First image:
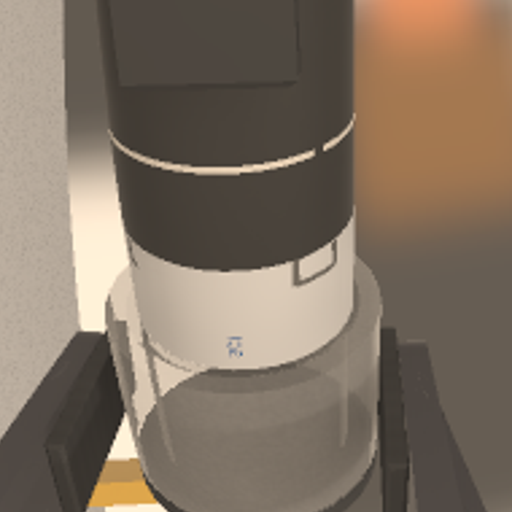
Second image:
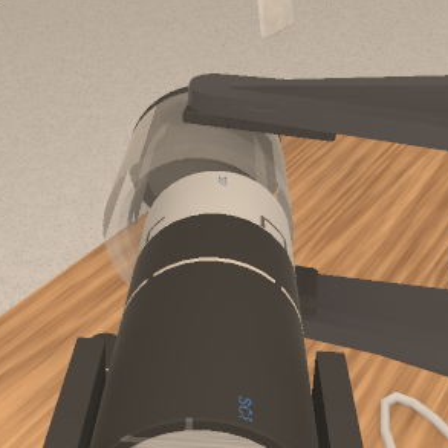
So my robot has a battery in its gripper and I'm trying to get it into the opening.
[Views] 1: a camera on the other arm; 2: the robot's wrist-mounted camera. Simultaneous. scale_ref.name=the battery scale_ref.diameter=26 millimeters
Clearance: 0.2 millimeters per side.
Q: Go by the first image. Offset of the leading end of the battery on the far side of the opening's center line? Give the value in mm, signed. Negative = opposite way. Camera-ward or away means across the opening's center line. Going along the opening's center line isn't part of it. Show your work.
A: The first image: tip at (245, 299), opening at (241, 297)
The second image: tip at (216, 235), opening at (198, 231)
Let g be the gap along the axis, d the offset away from the first image's camera, and s the offset to the right in the first image
s ≈ 0.4 mm
In the first image it looks -0.3 mm out along the axis: 0.79 g + 0.61 d = -0.3
In the second image it looks 3.4 mm across the axis (right is positive): -0.98 d - 0.21 s = 3.4
Solving: g = 2.4 mm, d = -3.6 mm
=> -3.6
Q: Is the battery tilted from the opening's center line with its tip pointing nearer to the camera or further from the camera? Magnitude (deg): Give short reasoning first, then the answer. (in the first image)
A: If it were straight, the battery would be seen about 52° from end-on
It's seen about 52° from end-on
Its tail end leans 52 - 52 = 0°
=> 0°
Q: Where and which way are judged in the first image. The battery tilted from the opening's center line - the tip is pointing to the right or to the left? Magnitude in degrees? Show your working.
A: Tip at (245, 299)
20 mm back along its center line: (233, 152)
If it were straight, that would be at (233, 152)
The difference has a component of 0.3 px to the right
At about 9.23 px/mm, that's 0.3 / 9.23 = 0.0 mm
Its tail end leans asin(0.0 / 20) = 0° that way
=> 0°
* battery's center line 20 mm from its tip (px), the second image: (212, 315)
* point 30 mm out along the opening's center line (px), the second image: (184, 360)
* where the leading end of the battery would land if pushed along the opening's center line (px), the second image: (217, 228)
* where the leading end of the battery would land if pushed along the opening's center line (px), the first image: (246, 314)
